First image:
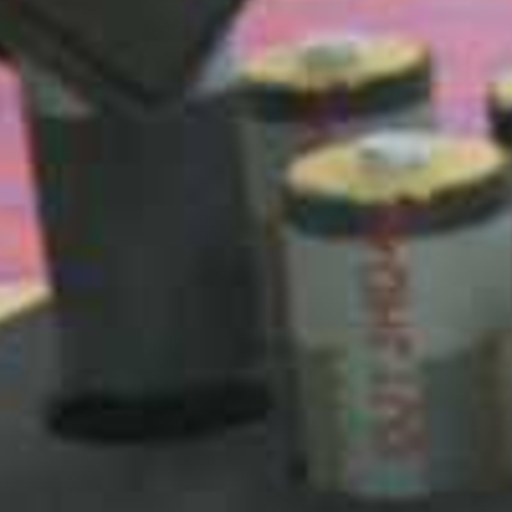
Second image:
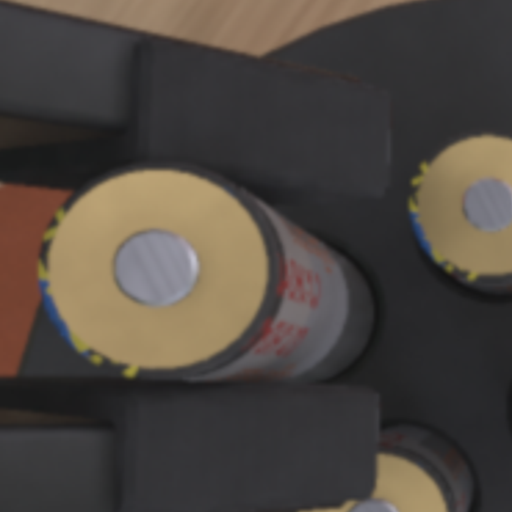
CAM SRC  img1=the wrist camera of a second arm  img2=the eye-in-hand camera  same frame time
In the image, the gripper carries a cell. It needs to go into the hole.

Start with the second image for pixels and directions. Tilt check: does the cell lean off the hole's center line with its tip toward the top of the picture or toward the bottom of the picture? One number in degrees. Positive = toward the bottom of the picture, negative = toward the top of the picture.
+2
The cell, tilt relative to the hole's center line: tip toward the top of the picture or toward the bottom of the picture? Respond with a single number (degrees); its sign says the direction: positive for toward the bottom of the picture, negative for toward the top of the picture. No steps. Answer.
+2
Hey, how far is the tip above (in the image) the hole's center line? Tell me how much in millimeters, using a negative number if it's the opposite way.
-0.3
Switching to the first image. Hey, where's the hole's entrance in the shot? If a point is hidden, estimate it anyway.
(158, 401)
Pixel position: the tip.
(164, 367)
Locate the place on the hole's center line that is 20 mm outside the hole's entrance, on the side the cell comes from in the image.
(124, 108)
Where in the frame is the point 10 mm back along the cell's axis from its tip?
(145, 221)
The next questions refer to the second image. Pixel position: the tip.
(299, 313)
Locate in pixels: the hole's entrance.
(296, 311)
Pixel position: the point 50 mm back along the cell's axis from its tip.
(159, 269)
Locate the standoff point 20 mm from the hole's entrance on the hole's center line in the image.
(256, 306)
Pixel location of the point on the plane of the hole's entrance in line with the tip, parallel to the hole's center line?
(303, 314)
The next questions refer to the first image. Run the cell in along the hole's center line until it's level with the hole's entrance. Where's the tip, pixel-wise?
(168, 400)
